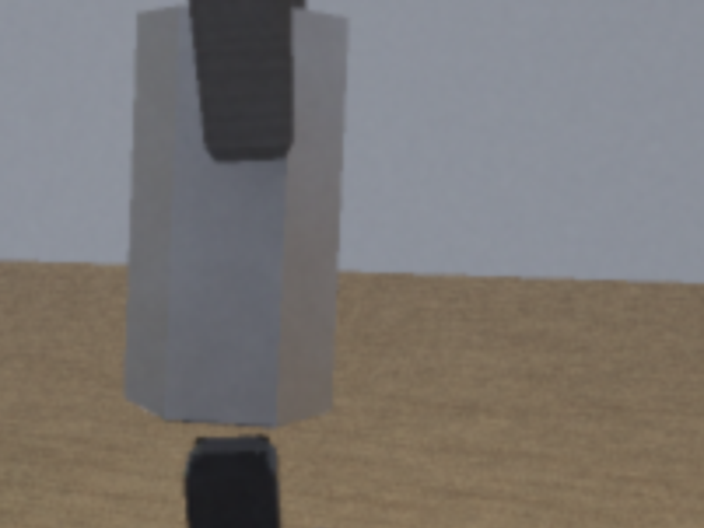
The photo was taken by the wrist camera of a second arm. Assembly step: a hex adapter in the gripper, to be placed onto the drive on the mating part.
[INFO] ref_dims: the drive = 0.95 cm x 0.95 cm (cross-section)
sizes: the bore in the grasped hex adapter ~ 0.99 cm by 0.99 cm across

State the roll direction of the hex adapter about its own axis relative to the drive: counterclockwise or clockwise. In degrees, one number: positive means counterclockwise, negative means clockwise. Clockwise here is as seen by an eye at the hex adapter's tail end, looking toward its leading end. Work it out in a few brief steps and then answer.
Across its leading end, its midline runs from [129, 400] to [325, 412]
Matched to the drive, that would run from [129, 401] to [325, 411]
So it's rolled about 2° clockwise
=> -2
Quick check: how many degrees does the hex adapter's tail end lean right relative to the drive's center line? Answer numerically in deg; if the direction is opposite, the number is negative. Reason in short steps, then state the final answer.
Leading end at [226, 406]
20 mm back along its center line: [234, 215]
If it were straight, that would be at [213, 217]
The difference has a component of 21.2 px right
At about 9.74 px/mm, that's 21.2 / 9.74 = 2.2 mm
Its tail end leans asin(2.2 / 20) = 6° that way, so its leading end points left
=> 6
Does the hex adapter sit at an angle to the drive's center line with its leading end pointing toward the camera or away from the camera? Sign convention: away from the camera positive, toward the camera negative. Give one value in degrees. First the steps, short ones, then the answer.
If it were straight, the hex adapter would be seen about 75° from end-on
It's seen about 79° from end-on
Its tail end leans 79 - 75 = 4° away from the camera, so its leading end points toward the camera
=> -4
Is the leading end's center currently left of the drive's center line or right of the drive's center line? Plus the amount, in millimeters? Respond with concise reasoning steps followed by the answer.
Leading end at [226, 406], drive at [230, 444]
Gap along the axis ≈ 3.6 mm
Pushed straight on, it lands at [228, 440]
Its miss has a component of 0.8 px left
Scale that way ≈ 9.63 px/mm
Offset = 0.8 / 9.63 = 0.1 mm
=> left, 0.1 mm
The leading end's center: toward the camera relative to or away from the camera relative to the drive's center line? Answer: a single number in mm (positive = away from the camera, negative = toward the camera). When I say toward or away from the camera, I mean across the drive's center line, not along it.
1.5
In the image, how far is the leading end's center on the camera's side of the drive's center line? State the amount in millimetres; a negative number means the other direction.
-1.5
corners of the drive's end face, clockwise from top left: [194, 435], [267, 431], [267, 453], [190, 457]
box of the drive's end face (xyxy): [190, 431, 267, 457]
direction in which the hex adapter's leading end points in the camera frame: [-0.03, 1.00, 0.06]
